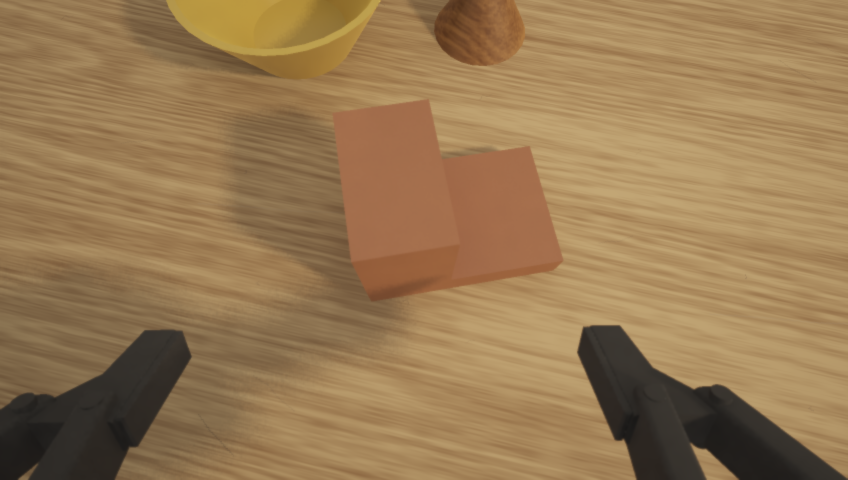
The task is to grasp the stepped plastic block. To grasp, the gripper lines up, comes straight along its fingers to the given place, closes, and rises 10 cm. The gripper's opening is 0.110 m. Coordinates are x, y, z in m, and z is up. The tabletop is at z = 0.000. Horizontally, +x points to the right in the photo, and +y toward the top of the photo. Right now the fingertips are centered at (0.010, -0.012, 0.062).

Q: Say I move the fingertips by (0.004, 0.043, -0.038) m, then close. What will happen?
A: It's held firmly, and lifts cleanly.

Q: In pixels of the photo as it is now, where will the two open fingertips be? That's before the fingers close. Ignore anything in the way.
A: (267, 243) and (545, 240)

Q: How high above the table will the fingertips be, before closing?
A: 0.024 m

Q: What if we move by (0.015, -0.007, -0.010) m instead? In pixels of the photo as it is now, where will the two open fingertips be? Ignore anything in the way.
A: (253, 371) and (621, 367)
